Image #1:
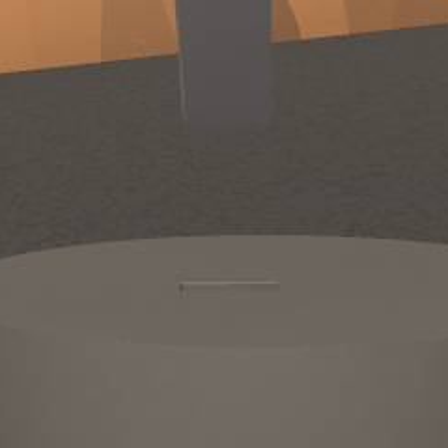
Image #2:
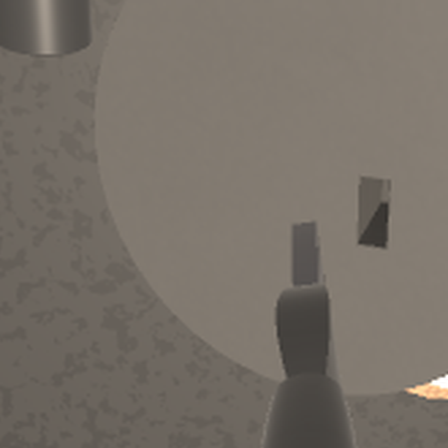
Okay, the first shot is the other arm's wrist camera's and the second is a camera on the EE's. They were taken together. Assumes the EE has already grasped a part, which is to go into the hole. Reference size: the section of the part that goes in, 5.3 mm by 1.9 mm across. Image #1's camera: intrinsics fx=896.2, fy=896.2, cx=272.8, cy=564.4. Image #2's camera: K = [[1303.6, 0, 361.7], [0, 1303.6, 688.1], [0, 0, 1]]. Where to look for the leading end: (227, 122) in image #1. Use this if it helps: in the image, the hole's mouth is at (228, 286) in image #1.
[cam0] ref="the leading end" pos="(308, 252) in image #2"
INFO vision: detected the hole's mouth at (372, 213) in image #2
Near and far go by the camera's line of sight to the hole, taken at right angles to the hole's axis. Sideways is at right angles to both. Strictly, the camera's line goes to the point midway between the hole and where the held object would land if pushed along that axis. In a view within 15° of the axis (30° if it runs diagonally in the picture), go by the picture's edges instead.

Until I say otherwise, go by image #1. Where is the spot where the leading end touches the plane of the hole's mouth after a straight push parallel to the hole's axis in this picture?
(230, 277)
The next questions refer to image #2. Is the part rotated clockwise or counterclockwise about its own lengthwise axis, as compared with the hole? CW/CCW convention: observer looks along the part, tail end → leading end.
counterclockwise
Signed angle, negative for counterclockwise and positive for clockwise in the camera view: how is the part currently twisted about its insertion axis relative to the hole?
-8.5°
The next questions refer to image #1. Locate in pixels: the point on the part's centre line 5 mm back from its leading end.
(223, 29)
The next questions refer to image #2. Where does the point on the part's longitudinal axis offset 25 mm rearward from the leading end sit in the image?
(312, 421)
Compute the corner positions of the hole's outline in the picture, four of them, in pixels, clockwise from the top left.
(359, 176), (389, 181), (385, 248), (356, 244)
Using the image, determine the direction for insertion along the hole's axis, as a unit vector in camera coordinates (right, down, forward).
[0.24, -0.66, 0.71]
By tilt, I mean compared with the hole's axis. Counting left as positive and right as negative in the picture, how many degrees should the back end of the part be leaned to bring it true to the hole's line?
14.8°
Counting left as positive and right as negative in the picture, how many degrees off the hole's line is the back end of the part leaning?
-14.8°
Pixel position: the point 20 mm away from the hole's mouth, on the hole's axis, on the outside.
(310, 319)
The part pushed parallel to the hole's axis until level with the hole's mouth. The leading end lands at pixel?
(337, 207)
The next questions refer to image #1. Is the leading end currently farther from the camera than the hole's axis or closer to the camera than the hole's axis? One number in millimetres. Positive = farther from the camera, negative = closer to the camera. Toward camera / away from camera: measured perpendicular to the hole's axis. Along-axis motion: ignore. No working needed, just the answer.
3.2
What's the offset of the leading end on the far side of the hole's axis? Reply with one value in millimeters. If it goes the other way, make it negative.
3.2
